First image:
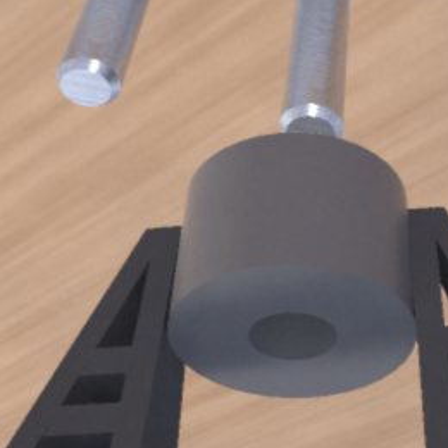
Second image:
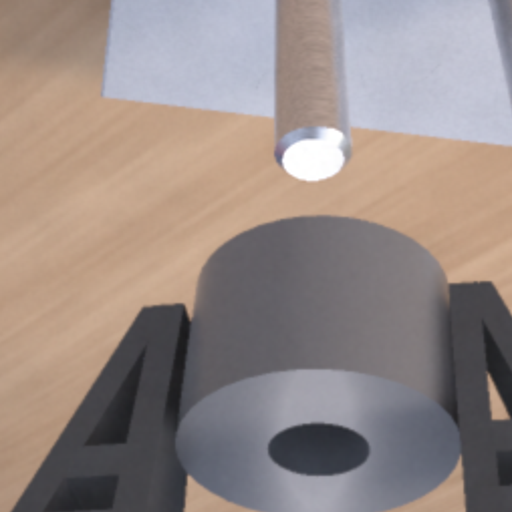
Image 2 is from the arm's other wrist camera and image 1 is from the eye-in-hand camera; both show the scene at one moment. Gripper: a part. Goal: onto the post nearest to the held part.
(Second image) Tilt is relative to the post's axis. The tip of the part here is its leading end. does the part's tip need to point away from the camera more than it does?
no

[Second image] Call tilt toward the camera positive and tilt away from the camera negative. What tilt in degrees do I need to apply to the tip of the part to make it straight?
+2°

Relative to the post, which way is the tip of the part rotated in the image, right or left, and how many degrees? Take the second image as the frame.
Right, 3 degrees

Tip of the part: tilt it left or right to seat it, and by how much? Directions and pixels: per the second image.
Left by 3°

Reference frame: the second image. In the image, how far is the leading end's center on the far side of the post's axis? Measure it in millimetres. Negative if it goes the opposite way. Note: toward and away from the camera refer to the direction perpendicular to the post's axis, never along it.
4

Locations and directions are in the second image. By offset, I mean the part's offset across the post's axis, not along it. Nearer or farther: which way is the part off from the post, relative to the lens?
Farther
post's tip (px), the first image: [310, 133]
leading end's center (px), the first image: [296, 204]
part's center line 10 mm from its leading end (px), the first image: [294, 274]
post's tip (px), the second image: [313, 160]
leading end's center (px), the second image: [323, 296]
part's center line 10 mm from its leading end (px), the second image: [320, 378]
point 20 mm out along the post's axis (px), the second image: [318, 308]
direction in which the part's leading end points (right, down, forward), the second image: [0.00, -0.64, 0.77]
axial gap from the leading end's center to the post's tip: 16 mm
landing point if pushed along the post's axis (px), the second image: [319, 182]
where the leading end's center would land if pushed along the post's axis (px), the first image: [306, 112]
